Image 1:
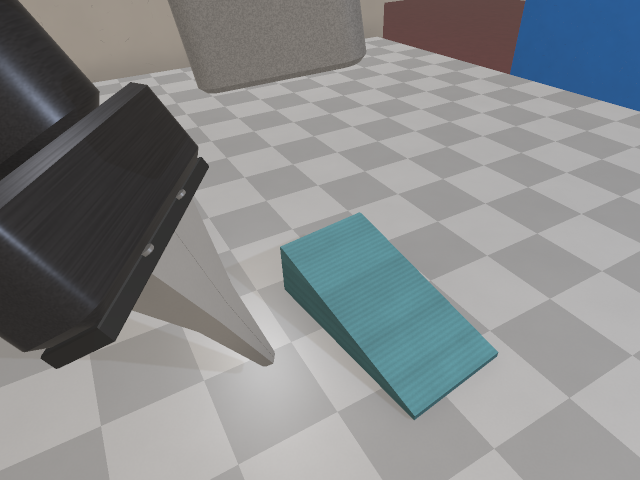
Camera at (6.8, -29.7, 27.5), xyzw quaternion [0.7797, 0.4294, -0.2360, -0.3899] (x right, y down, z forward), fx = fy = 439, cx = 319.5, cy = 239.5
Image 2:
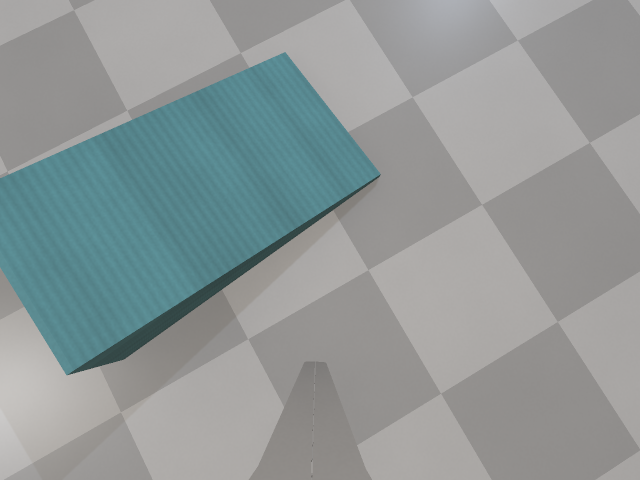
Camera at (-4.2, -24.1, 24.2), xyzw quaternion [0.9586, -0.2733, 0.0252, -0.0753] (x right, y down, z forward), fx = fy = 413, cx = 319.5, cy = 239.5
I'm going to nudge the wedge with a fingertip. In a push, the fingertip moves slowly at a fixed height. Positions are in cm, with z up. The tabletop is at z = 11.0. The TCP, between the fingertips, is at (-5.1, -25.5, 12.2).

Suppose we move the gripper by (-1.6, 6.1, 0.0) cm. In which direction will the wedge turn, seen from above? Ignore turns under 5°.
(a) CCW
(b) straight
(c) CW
b

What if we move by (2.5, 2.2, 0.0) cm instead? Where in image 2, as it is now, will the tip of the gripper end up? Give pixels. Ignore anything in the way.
(348, 254)

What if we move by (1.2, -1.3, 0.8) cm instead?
(378, 391)

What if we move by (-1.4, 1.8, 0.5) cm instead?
(236, 339)
